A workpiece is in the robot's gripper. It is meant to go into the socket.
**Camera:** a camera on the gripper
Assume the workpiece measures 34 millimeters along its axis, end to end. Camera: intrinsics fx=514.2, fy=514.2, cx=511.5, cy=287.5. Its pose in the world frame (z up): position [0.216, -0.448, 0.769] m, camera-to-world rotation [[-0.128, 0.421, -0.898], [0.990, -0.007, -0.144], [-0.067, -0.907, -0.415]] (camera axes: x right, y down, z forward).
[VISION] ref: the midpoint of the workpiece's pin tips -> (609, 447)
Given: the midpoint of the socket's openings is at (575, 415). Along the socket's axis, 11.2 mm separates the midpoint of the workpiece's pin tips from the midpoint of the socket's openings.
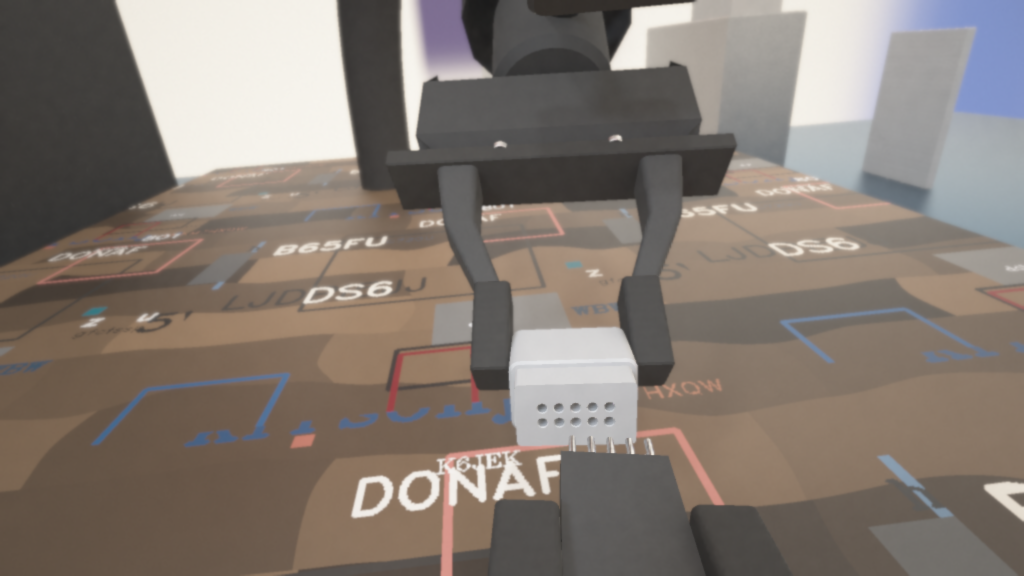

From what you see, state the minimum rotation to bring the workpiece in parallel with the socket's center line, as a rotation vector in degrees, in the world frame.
[0, -1, 2]
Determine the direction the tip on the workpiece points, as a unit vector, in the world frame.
[-1.00, -0.05, -0.08]
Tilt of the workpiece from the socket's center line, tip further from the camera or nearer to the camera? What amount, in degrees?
1° nearer
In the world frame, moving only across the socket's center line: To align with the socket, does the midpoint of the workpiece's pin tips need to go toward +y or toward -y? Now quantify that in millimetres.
5.4 mm -y
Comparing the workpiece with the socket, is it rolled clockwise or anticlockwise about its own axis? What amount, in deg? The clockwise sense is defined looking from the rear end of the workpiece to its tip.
3° clockwise
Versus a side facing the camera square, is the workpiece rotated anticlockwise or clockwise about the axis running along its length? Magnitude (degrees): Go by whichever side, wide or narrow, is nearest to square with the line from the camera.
10° clockwise
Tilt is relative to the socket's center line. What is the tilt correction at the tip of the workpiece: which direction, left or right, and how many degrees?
Left, 2°
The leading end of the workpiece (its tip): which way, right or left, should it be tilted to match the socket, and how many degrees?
Left, 2°
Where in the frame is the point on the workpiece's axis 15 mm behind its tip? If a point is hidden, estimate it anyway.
(617, 507)
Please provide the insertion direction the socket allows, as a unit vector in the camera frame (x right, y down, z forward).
[0.04, -0.32, 0.94]
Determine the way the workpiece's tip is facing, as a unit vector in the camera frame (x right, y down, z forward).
[0.08, -0.35, 0.93]
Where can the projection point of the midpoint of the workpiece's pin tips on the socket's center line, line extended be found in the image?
(580, 448)
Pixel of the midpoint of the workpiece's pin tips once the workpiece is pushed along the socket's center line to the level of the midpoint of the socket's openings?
(601, 414)
